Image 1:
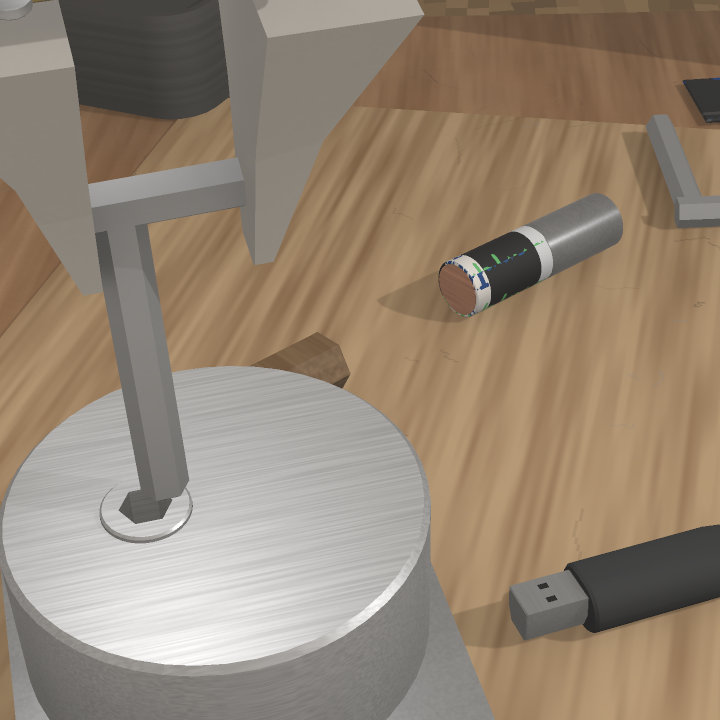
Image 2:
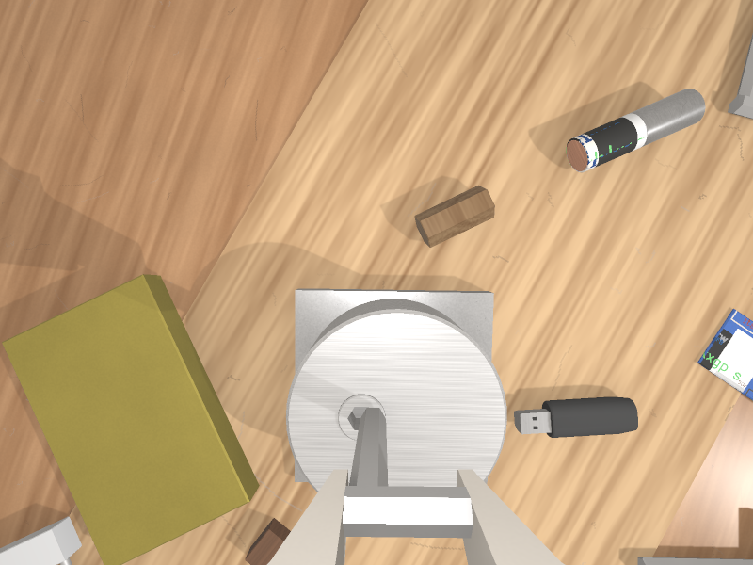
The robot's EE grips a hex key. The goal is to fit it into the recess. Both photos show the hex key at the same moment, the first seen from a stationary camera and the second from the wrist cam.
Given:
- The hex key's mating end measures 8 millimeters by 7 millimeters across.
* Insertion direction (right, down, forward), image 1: [0.02, 0.77, 0.63]
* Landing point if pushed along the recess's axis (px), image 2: (373, 415)
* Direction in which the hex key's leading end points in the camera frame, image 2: [0.02, 0.02, 1.00]
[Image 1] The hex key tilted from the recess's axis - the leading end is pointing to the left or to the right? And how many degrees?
Right, 1.3 degrees
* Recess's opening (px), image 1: (145, 505)
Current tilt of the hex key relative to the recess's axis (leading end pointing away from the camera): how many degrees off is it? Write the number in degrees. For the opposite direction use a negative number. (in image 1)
-5.2
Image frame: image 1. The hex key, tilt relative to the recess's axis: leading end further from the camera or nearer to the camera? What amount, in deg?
Nearer, 5.2 degrees
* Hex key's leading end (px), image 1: (165, 487)
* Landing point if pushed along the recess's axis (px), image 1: (166, 496)
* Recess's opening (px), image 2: (361, 418)
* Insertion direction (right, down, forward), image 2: [0.00, -0.07, 1.00]
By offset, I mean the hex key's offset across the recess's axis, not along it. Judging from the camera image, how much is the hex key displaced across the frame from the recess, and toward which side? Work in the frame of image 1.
3.6 mm toward the right
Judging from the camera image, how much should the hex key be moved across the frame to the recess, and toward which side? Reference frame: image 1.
3.6 mm toward the left
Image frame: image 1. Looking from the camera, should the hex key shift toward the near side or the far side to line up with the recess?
Near side
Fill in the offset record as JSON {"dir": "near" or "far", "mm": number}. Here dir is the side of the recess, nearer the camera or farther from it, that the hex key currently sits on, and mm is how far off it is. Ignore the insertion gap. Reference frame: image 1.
{"dir": "far", "mm": 1.2}
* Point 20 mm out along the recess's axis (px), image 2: (358, 449)
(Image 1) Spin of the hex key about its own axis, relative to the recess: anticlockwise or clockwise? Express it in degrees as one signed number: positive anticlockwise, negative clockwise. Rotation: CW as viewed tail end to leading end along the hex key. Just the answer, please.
0.9
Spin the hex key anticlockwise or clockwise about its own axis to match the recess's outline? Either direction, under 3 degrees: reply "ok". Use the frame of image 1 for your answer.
ok
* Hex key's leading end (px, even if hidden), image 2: (373, 418)
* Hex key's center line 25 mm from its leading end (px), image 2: (370, 450)
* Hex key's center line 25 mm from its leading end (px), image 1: (143, 362)
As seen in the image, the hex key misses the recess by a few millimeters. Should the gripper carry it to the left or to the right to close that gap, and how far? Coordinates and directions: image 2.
To the left, 3.7 mm
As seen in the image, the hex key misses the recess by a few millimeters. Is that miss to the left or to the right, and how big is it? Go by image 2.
To the right, 3.7 mm
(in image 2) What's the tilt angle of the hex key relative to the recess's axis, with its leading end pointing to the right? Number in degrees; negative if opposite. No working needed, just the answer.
1.2
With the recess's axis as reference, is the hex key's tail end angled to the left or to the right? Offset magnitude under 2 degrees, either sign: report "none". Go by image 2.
none
